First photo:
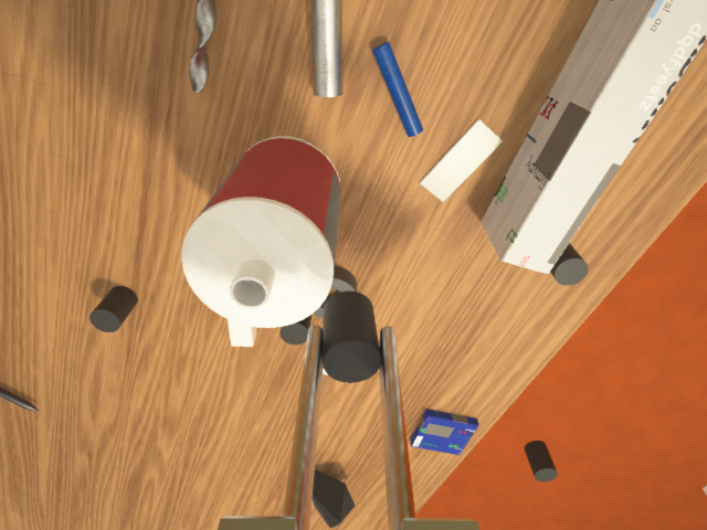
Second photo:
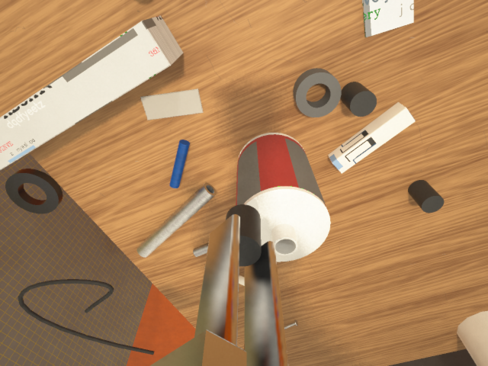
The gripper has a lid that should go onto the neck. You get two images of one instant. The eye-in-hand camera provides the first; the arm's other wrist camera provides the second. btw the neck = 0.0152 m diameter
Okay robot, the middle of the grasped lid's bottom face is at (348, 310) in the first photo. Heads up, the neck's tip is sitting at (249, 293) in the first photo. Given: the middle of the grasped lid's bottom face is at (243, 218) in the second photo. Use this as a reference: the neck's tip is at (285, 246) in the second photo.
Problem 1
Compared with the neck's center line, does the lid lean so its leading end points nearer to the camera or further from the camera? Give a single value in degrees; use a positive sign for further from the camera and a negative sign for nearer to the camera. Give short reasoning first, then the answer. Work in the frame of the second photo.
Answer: Leading end at (243, 218)
20 mm back along its center line: (241, 243)
If it were straight, that would be at (243, 245)
The difference has a component of 2.1 px nearer to the camera
At about 1.55 px/mm, that's 2.1 / 1.55 = 1.4 mm
Its back end leans asin(1.4 / 20) = 4° that way, so its leading end points further from the camera
Answer: 4
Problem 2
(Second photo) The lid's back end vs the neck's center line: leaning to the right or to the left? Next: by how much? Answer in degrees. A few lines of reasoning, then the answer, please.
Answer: Leading end at (243, 218)
20 mm back along its center line: (241, 243)
If it were straight, that would be at (243, 245)
The difference has a component of 1.4 px to the left
At about 2.1 px/mm, that's 1.4 / 2.1 = 0.7 mm
Its back end leans asin(0.7 / 20) = 2° that way, so its leading end points to the right
Answer: 2° left
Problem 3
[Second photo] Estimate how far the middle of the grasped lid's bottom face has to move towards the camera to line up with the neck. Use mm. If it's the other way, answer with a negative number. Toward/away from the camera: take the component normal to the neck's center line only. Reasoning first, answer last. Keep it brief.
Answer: The second photo: leading end at (243, 218), neck at (285, 246)
The first photo: leading end at (348, 310), neck at (249, 293)
Let g be the gap along the axis, d the offset away from the second photo's camera, and s the offset to the right in the second photo
s ≈ -22.2 mm
In the second photo it looks -17.5 mm out along the axis: 0.71 g + 0.7 d + 0.06 s = -17.5
In the first photo it looks 35.2 mm across the axis (right is positive): -0.96 d - 0.29 s = 35.2
Solving: g = 6.8 mm, d = -30.0 mm
Answer: -30.0
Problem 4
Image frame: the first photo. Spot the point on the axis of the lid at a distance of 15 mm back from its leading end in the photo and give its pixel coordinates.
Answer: (350, 339)
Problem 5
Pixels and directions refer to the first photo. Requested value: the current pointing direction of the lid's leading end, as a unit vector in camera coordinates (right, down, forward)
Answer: [-0.06, -0.54, 0.84]
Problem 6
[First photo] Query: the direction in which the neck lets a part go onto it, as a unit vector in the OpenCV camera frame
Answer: [0.01, -0.53, 0.85]
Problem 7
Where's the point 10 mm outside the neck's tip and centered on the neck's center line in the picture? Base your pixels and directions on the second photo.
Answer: (287, 259)
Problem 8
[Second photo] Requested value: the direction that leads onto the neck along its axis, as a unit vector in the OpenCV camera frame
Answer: [0.00, -0.54, 0.84]
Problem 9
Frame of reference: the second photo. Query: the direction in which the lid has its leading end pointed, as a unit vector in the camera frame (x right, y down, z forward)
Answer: [0.04, -0.48, 0.87]
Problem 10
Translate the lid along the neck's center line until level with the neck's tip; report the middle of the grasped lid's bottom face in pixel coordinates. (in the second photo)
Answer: (243, 210)
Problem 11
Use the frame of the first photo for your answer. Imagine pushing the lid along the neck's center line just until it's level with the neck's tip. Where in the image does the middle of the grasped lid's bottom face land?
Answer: (348, 299)
